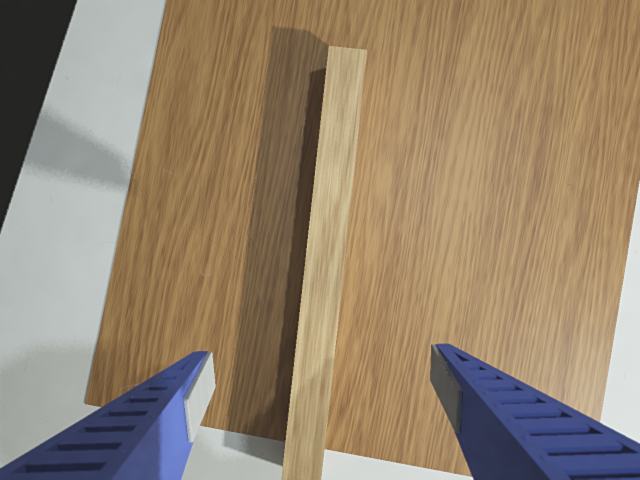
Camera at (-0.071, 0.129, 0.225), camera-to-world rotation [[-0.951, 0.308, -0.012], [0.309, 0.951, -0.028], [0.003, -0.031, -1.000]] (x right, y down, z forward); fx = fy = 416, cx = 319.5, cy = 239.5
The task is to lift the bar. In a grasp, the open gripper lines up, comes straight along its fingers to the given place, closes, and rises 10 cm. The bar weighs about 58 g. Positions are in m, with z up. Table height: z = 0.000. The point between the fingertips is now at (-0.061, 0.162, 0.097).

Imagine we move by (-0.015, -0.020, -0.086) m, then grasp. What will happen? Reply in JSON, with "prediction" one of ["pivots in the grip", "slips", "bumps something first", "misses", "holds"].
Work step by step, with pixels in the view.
Open fingertips: (272, 276) and (401, 272)
Their height above the table: 0.011 m
Way in: clear.
The fingers overlap it by 0.015 m from their tips.
Width at the pads: 0.020 m
Once gripped, the pads press on it about 5° from head-on.
Weight: about 58 g
Center of mass: (323, 267)
The pads can hold that.
Answer: {"prediction": "holds"}

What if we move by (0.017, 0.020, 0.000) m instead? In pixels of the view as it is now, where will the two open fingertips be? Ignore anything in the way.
(181, 449) and (399, 442)

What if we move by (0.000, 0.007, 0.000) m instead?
(221, 391) and (437, 384)

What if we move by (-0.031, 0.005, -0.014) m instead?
(315, 344) and (510, 338)

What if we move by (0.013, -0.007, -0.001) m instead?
(165, 358) and (380, 351)

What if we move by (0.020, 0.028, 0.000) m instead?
(180, 479) and (398, 472)

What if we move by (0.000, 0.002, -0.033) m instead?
(236, 348) and (408, 343)

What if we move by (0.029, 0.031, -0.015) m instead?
(170, 472) and (365, 466)
